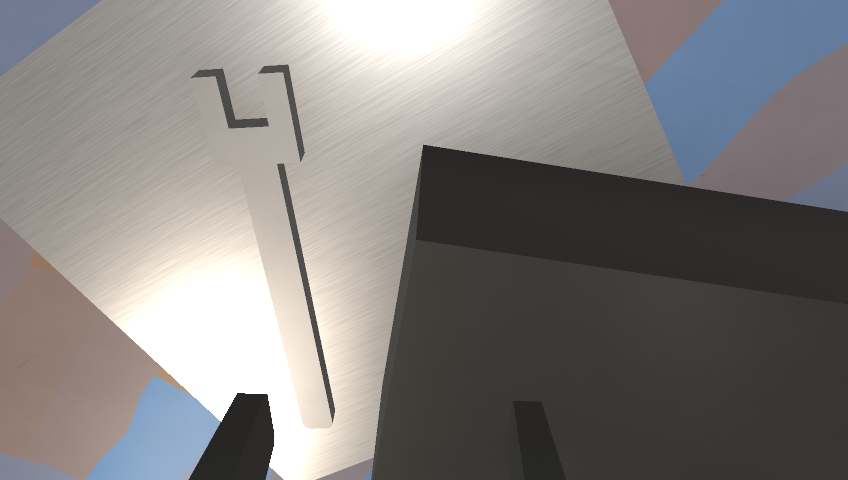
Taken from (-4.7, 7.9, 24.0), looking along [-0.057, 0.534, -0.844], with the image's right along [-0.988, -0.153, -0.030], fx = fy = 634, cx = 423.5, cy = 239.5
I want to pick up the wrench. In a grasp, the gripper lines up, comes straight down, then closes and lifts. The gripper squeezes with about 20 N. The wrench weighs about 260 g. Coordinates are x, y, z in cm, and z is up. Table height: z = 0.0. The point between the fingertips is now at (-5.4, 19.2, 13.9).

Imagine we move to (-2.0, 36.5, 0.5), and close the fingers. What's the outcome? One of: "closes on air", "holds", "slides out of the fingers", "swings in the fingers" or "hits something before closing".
closes on air

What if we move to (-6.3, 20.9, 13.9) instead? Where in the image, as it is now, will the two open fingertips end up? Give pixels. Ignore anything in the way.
(307, 465) and (531, 472)

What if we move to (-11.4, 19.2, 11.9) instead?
(517, 385) and (727, 391)
